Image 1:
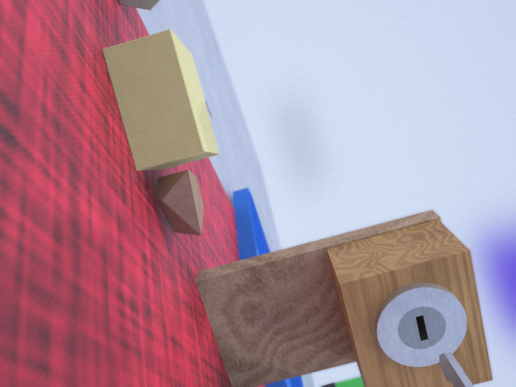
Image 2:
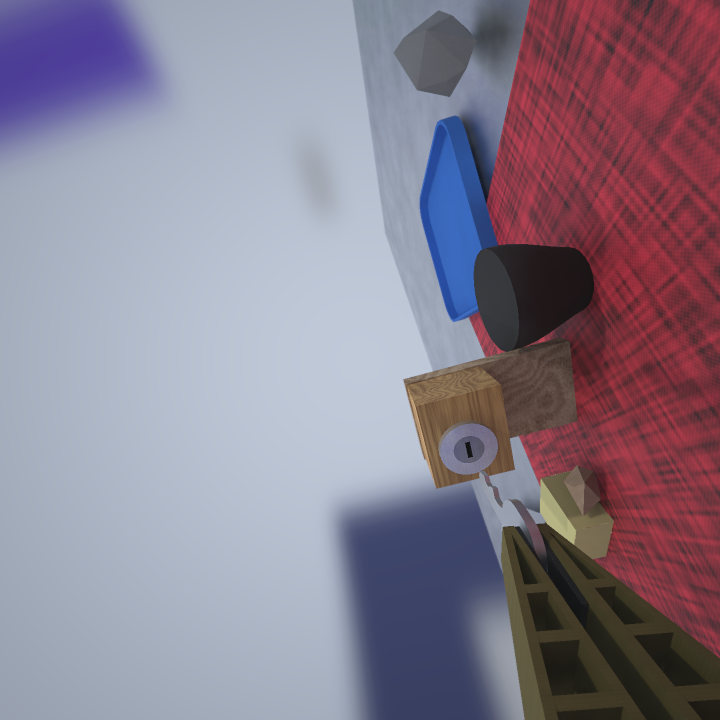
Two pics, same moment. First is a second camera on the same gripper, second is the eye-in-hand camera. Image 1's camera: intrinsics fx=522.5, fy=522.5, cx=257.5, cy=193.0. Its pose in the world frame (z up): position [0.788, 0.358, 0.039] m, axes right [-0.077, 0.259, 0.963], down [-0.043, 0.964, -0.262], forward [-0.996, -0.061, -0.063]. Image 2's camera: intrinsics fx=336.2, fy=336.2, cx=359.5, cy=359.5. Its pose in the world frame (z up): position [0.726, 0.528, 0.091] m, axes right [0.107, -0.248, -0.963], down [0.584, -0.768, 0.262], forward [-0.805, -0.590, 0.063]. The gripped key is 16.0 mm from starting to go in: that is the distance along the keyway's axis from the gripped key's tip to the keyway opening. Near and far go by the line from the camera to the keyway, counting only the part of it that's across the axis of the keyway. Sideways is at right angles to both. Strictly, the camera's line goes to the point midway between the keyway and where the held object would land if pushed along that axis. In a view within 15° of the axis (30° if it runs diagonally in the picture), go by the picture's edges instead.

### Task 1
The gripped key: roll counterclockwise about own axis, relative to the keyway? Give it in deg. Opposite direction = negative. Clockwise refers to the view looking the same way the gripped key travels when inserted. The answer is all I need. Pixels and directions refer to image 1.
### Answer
-11
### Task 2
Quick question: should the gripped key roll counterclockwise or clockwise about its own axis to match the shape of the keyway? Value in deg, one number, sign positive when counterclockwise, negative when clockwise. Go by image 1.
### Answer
11
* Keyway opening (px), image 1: (421, 328)
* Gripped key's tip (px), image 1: (442, 358)
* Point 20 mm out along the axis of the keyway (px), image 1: (447, 371)
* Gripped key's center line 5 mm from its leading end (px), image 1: (450, 370)
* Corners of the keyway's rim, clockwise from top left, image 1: (415, 316), (423, 315), (428, 339), (420, 340)
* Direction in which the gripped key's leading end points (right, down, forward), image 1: [-0.03, -0.28, 0.96]
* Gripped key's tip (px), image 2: (481, 473)
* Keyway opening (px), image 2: (469, 449)
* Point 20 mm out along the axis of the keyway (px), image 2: (485, 477)
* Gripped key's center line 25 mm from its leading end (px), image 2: (508, 520)
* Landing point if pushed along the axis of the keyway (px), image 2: (468, 451)
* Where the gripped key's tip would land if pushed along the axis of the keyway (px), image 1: (422, 325)
